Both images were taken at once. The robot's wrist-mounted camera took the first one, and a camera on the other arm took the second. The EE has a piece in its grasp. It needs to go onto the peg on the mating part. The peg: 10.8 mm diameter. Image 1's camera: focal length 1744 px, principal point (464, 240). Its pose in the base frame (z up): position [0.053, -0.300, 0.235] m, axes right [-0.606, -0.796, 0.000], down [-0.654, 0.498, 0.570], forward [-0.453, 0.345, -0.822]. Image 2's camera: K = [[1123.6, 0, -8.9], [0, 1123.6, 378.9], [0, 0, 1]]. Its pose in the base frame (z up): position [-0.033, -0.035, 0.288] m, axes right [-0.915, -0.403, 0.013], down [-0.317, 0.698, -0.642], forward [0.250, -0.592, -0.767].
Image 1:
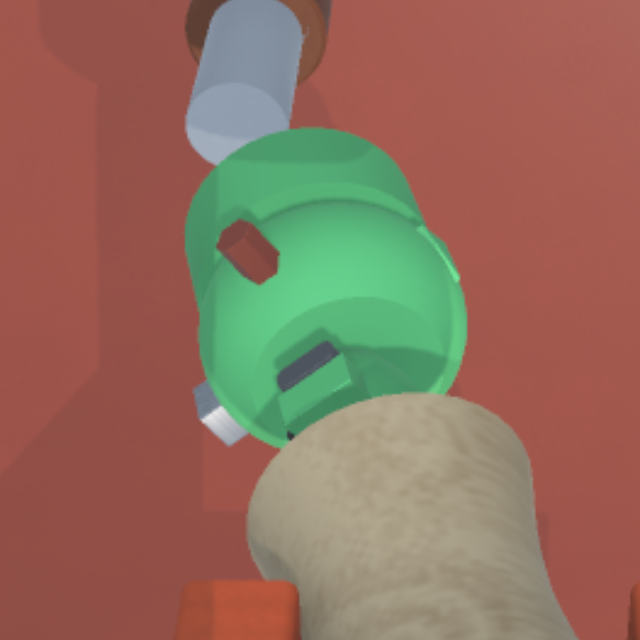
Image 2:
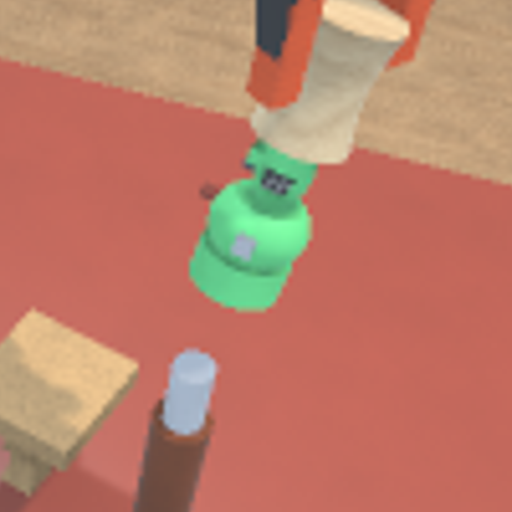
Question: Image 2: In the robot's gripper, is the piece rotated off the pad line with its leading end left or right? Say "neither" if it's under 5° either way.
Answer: Left
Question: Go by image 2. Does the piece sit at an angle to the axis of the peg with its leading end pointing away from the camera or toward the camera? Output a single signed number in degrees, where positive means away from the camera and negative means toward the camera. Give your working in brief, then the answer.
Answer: If it were straight, the piece would be seen about 46° from end-on
It's seen about 58° from end-on
Its tail end leans 58 - 46 = 12° away from the camera, so its leading end points toward the camera
=> -12
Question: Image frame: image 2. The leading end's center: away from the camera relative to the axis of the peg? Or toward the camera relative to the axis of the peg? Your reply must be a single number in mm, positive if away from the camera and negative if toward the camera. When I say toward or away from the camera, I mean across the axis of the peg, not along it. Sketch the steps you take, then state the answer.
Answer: Image 2: leading end at (232, 281), peg at (194, 367)
Image 1: leading end at (300, 227), peg at (236, 127)
Let g be the gap along the axis, d the offset away from image 2's camera, and s the offset to the right in image 2
s ≈ 3.9 mm
In image 2 it looks 21.7 mm out along the axis: 0.67 g + 0.74 d - 0.01 s = 21.7
In image 1 it looks 8.0 mm out along the axis: 0.53 g - 0.72 d + 0.45 s = 8.0
Solving: g = 23.2 mm, d = 8.4 mm
=> +8.4
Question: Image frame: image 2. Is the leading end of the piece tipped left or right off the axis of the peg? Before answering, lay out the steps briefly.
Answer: Leading end at (232, 281)
50 mm back along its center line: (319, 94)
If it were straight, that would be at (276, 107)
The difference has a component of 40.0 px right
At about 4.97 px/mm, that's 40.0 / 4.97 = 8.0 mm
Its tail end leans asin(8.0 / 50) = 9° that way, so its leading end points left
=> Left
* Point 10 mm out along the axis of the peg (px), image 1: (226, 178)
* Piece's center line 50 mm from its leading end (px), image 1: (422, 602)
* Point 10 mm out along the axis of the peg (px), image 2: (200, 340)
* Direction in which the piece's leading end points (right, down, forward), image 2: [-0.22, 0.72, 0.65]
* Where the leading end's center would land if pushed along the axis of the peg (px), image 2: (216, 346)
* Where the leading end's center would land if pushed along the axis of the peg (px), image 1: (317, 102)
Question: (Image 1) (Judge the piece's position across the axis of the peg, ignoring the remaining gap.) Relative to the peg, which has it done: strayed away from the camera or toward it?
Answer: toward
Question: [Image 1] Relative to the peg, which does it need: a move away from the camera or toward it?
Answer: away
